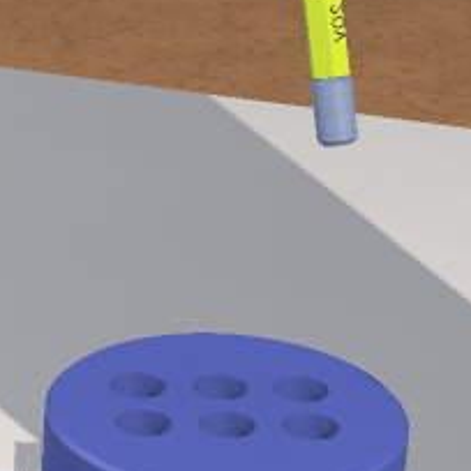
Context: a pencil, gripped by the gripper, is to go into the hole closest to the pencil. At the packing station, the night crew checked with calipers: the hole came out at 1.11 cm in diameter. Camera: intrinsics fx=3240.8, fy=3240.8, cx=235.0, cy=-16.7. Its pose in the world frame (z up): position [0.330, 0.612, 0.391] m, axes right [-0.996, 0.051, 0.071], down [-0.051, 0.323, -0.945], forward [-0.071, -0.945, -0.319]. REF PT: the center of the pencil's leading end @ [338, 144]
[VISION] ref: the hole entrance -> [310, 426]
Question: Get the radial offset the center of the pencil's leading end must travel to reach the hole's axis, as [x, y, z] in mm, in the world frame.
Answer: [0.6, 0.4, 0.0]

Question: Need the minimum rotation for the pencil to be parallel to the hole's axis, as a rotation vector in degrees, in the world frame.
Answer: [-16, -10, 0]

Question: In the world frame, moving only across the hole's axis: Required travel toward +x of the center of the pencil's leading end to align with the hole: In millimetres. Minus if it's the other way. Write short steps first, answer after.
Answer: Move to the right ≈ -0.6 mm, along [-0.99, 0.11, 0.00]
Move away from the viewer ≈ -0.5 mm, along [-0.11, -0.99, 0.00]
x: -0.6 × -0.99 + -0.5 × -0.11 = 0.6 mm
Answer: 0.6

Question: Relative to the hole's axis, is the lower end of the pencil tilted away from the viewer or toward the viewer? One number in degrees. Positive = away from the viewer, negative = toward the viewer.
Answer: -15

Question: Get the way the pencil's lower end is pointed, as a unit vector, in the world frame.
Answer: [-0.17, 0.27, -0.95]

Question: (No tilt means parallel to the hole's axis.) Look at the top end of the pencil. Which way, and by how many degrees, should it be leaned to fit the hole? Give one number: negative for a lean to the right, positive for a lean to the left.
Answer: -11°

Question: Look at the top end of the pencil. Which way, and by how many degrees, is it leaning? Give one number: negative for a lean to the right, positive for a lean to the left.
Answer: +11°

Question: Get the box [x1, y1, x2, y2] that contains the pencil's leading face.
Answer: [323, 141, 353, 146]

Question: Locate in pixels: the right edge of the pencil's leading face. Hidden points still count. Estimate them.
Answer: [353, 142]

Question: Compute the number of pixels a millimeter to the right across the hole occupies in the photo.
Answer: 5.2

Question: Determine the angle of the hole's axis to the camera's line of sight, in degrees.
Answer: 64 degrees

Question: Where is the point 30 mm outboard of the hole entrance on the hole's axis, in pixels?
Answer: [323, 282]

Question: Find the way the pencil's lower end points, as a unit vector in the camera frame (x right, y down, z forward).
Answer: [0.11, 0.99, 0.06]

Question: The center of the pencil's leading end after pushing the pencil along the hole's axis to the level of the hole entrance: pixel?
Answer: [313, 425]

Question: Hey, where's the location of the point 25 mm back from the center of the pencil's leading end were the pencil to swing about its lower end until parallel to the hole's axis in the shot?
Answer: [349, 17]

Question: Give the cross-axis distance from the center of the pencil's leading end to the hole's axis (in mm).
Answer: 0.7 mm
